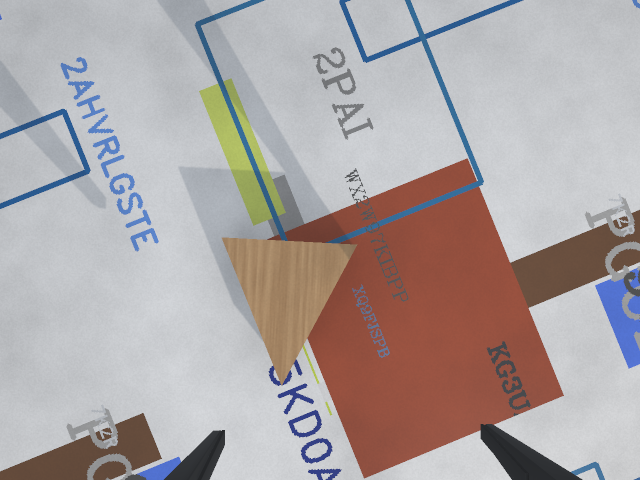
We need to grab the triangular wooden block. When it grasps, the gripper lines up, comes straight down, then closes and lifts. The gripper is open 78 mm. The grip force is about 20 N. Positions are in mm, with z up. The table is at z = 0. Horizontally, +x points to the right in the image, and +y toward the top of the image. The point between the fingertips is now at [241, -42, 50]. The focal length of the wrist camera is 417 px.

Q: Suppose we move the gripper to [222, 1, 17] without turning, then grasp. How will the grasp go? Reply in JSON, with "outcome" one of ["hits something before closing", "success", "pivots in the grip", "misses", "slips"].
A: {"outcome": "success"}

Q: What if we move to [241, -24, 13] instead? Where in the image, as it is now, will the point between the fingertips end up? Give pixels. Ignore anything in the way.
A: [344, 345]

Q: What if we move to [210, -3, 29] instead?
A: [261, 296]

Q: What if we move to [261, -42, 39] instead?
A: [409, 418]

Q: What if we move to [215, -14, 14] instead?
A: [279, 321]

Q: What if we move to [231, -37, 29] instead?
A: [320, 393]
